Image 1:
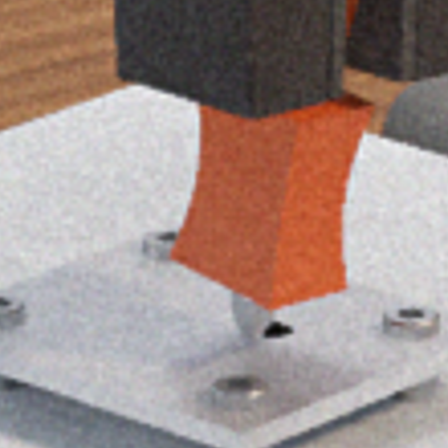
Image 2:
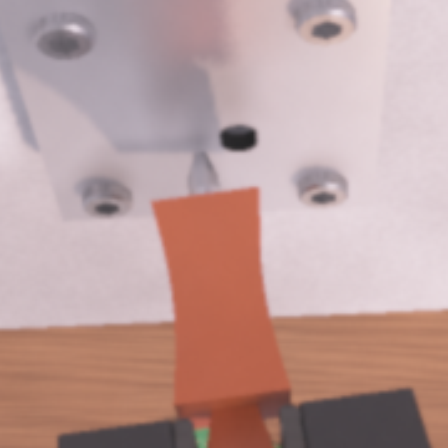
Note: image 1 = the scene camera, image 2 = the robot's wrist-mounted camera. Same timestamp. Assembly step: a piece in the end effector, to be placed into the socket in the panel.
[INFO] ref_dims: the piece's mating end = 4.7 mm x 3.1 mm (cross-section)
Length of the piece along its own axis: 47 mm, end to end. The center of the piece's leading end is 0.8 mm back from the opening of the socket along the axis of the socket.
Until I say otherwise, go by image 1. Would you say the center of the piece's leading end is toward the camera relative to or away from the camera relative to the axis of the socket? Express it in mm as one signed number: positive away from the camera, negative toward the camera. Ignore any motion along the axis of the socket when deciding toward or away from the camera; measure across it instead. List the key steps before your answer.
Image 1: tip at (248, 335), socket at (267, 328)
Image 2: tip at (200, 155), socket at (238, 138)
Let g be the gap along the axis, d the offset away from image 1's camera, and s the offset to the right in image 1
s ≈ -1.7 mm
In image 1 it looks -0.6 mm out along the axis: 0.93 g + 0.37 d = -0.6
In image 2 it looks -3.9 mm across the axis (right is positive): 0.7 d + 0.71 s = -3.9
Solving: g = 0.9 mm, d = -3.8 mm
So: -3.8

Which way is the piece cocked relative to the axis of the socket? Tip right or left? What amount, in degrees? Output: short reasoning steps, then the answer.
Tip at (248, 335)
20 mm back along its center line: (279, 132)
If it were straight, that would be at (240, 127)
The difference has a component of 38.5 px right
At about 11.29 px/mm, that's 38.5 / 11.29 = 3.4 mm
Its tail end leans asin(3.4 / 20) = 10° that way, so its tip points left
So: Left, 10°

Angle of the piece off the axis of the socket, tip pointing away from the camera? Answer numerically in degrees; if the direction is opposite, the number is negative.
2

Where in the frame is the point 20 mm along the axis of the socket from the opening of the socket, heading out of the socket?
(259, 121)

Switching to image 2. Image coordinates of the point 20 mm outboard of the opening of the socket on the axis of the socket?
(248, 337)

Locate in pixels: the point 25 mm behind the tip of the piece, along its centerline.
(235, 419)

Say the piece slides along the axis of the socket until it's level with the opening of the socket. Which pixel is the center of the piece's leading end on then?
(199, 148)

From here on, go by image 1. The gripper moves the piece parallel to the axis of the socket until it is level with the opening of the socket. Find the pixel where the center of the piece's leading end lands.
(249, 344)

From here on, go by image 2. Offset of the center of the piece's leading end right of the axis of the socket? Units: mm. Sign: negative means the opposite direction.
-3.9

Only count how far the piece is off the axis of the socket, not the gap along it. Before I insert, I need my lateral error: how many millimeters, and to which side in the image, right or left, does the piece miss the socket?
3.9 mm, left

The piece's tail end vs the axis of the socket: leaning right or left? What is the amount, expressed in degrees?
Right, 6°

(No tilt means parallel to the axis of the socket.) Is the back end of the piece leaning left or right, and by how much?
Right, 6°
